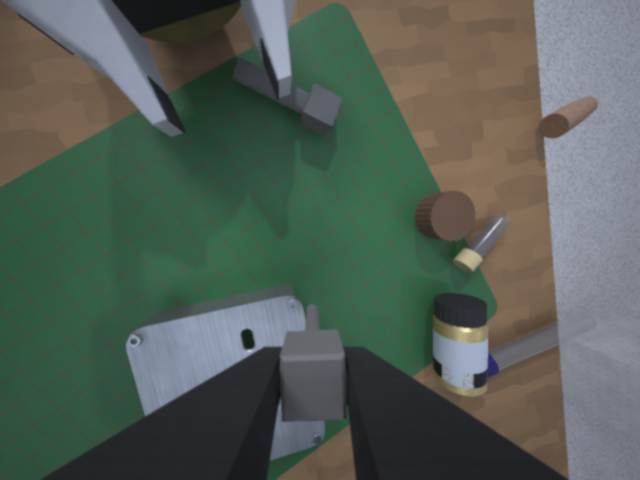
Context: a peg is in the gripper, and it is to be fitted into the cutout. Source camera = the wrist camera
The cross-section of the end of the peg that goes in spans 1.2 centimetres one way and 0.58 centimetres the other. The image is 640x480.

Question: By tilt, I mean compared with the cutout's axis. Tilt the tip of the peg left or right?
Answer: Left

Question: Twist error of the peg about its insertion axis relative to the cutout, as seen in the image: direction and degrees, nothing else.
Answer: clockwise 9°

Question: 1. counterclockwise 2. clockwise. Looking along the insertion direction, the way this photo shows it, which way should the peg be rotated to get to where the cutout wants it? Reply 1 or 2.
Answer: 1

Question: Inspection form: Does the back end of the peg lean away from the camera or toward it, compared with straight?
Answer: The back end leans 7° toward the camera.

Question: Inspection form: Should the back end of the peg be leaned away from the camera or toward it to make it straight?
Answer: The back end should be leaned 7° away from the camera.

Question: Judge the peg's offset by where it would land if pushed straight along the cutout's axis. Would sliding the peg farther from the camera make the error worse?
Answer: No

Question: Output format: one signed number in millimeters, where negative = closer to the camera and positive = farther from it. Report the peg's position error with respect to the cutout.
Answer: -15.2

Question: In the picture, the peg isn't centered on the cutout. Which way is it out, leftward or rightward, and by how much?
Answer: Rightward, 33.9 mm

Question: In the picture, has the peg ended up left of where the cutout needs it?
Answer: No

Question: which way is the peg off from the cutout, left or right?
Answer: right
